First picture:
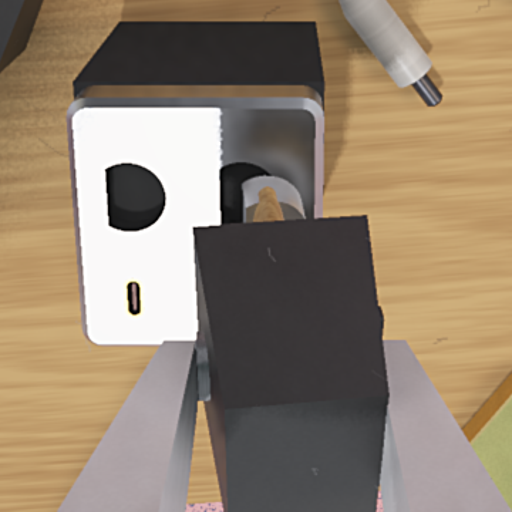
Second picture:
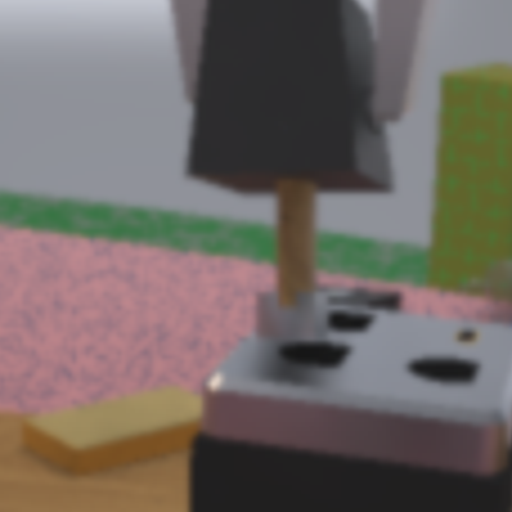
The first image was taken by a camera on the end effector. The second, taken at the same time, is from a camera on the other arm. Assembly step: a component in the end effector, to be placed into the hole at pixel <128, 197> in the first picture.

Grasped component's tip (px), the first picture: [264, 204]
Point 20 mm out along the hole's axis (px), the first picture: [111, 239]
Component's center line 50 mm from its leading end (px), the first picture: [292, 389]
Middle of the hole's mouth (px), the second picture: [451, 370]
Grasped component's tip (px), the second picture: [297, 338]
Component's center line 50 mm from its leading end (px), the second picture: [294, 79]
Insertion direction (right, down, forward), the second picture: [-0.02, 0.93, 0.37]
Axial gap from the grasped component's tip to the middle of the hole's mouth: 2.2 mm
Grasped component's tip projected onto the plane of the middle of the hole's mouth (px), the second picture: [297, 350]
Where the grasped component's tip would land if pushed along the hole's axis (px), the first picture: [264, 200]
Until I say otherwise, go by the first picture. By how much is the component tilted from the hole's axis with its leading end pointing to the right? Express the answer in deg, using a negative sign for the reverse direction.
-10
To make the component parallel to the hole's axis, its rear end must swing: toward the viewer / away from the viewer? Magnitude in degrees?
Toward, 13°
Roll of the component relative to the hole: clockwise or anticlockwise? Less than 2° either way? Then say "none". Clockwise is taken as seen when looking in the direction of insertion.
none
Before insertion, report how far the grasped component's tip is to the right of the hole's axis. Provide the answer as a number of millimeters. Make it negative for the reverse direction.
+29.2
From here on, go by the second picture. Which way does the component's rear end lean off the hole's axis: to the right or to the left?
Left
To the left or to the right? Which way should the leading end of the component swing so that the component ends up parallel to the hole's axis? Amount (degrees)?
Left, 4°
